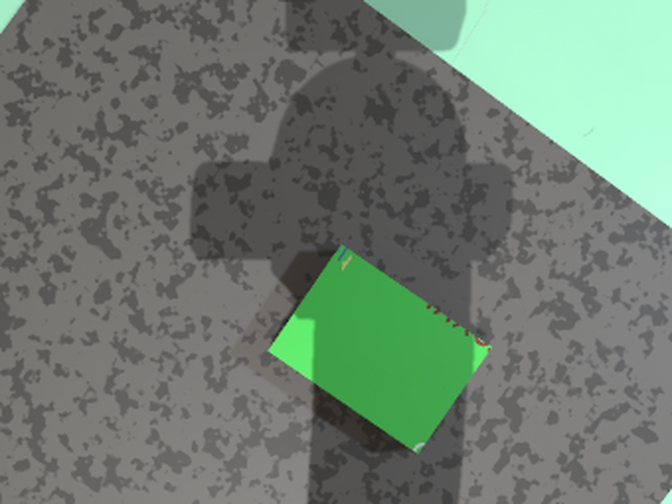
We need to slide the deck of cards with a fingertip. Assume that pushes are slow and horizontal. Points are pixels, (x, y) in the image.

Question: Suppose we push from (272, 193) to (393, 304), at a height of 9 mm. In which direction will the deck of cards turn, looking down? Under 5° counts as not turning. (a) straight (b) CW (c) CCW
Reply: b
